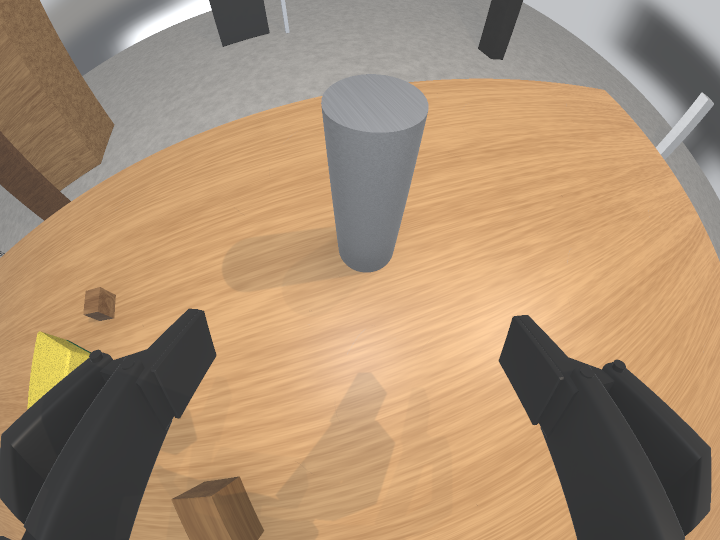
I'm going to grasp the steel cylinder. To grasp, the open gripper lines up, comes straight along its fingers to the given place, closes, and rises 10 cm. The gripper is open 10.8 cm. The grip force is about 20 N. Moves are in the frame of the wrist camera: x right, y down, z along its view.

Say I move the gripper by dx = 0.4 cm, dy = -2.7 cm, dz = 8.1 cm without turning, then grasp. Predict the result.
It slips out as the fingers close.

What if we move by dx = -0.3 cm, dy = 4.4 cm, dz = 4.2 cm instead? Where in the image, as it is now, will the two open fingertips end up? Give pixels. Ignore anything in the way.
(251, 395) and (455, 400)

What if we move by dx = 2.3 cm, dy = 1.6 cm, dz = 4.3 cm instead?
(296, 349) and (502, 348)
